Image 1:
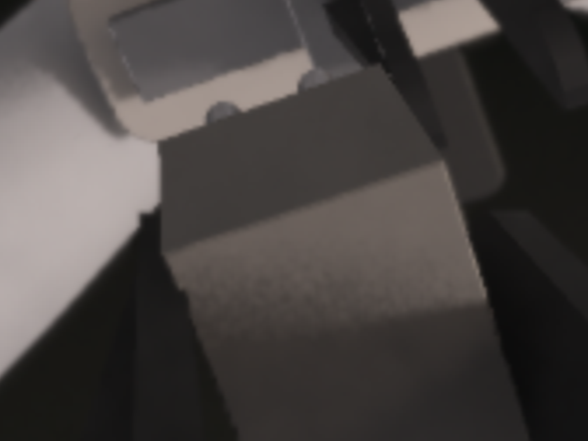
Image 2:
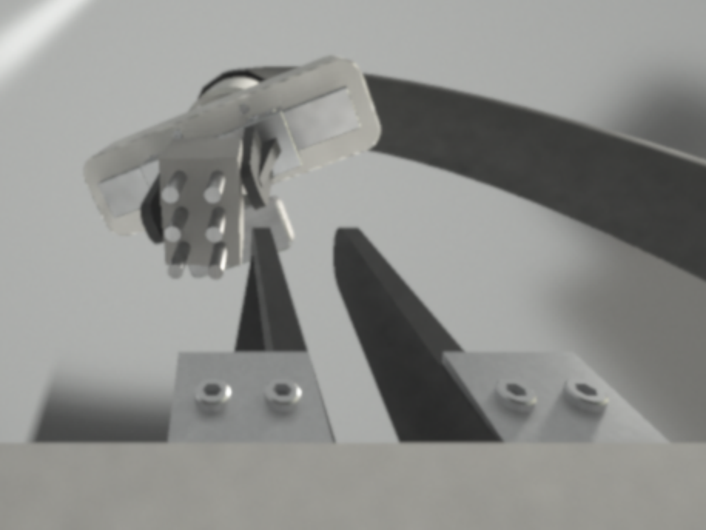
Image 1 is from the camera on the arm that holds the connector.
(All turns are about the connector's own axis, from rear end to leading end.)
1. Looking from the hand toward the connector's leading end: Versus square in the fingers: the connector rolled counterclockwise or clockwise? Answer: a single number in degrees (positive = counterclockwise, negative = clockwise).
20.9
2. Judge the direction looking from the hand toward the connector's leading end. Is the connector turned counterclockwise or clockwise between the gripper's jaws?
Counterclockwise
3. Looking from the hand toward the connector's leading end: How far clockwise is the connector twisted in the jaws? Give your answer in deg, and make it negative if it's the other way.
-20.9
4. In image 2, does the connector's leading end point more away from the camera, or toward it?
Toward
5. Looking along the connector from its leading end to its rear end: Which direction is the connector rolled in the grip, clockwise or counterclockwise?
Clockwise
